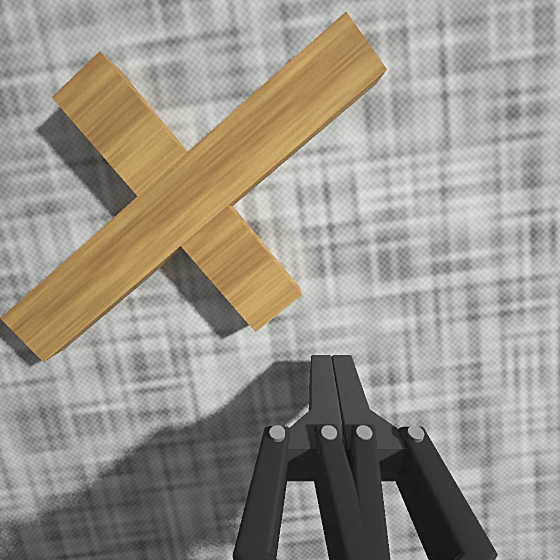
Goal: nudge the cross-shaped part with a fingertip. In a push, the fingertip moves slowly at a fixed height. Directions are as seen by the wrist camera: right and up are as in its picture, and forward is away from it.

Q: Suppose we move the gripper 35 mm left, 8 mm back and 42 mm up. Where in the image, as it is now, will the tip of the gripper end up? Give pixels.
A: [237, 260]

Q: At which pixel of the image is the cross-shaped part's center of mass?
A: [187, 201]

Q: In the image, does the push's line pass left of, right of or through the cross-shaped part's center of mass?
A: Through it

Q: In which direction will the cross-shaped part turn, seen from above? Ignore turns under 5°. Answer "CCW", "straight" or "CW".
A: straight

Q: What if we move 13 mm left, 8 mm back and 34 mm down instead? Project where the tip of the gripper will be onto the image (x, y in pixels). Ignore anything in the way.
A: [297, 470]

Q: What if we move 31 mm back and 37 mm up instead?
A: [343, 273]
